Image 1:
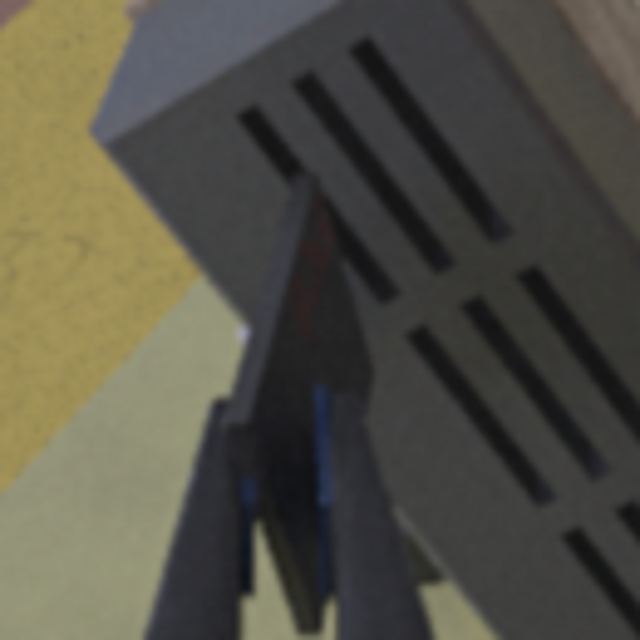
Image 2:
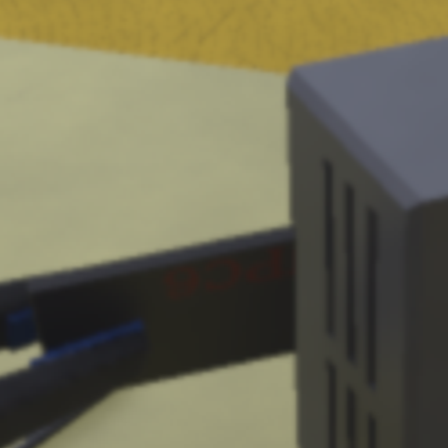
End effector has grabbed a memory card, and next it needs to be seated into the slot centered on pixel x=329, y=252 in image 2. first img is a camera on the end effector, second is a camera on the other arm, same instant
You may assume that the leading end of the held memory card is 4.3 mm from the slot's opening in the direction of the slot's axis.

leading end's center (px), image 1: [336, 275]
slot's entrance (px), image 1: [319, 206]
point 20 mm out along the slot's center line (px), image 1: [300, 323]
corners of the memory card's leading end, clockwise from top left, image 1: [295, 173], [317, 171], [375, 371], [354, 373]
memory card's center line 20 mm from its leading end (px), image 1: [299, 427]
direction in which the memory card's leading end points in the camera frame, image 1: [0.18, -0.51, 0.84]
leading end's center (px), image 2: [294, 291]
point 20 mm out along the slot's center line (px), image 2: [174, 288]
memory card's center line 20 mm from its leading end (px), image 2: [136, 324]
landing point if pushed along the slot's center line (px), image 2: [326, 284]
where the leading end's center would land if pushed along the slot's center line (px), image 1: [340, 252]

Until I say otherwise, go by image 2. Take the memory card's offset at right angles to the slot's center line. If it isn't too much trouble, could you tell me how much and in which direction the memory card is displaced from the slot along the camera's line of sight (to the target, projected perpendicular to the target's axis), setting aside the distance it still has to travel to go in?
3.7 mm away from the camera

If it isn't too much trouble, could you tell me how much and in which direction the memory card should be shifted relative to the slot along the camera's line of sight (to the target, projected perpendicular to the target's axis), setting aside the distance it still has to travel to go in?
3.7 mm toward the camera

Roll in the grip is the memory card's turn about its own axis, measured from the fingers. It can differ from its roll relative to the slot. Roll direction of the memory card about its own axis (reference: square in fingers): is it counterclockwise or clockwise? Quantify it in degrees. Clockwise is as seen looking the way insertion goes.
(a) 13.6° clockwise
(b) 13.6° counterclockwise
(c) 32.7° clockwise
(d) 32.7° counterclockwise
b

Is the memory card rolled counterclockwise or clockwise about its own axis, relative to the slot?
clockwise

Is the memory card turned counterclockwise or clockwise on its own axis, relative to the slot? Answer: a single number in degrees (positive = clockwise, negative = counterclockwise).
22.2

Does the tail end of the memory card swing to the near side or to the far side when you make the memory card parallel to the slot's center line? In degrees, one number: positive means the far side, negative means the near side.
-9.2

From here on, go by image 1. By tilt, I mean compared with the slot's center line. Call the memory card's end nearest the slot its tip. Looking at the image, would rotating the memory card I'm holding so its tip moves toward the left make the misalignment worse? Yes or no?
No

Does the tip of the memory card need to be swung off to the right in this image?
No.

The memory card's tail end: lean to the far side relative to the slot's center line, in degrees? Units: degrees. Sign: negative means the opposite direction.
8.5

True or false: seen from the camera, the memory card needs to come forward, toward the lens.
True
